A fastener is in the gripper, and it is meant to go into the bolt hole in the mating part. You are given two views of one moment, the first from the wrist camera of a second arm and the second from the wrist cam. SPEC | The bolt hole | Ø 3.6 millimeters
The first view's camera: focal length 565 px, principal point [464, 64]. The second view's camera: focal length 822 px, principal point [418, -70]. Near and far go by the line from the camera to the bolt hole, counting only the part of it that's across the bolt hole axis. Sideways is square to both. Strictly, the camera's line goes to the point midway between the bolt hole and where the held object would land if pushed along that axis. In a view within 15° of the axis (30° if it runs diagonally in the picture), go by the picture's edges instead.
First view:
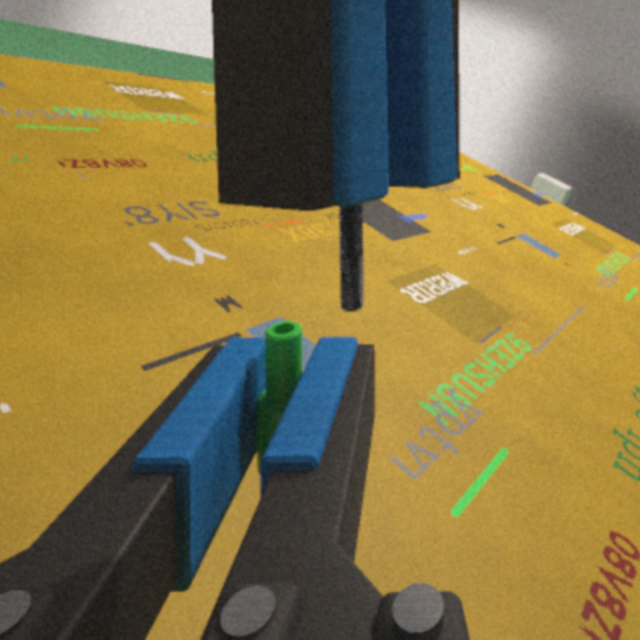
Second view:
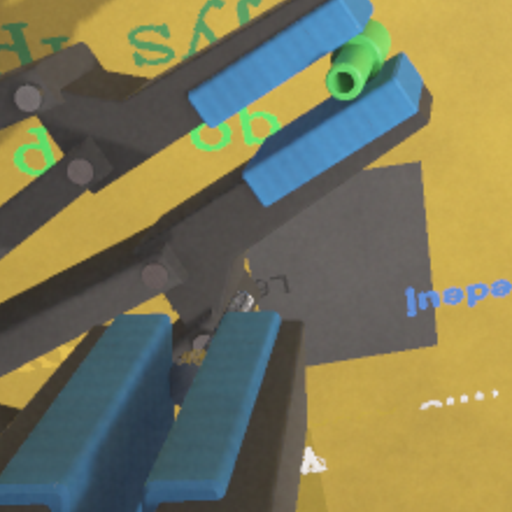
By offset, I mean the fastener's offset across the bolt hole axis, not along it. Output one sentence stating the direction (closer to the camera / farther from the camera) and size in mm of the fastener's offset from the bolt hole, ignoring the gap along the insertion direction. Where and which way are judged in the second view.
The fastener is 30.0 mm farther from the camera.
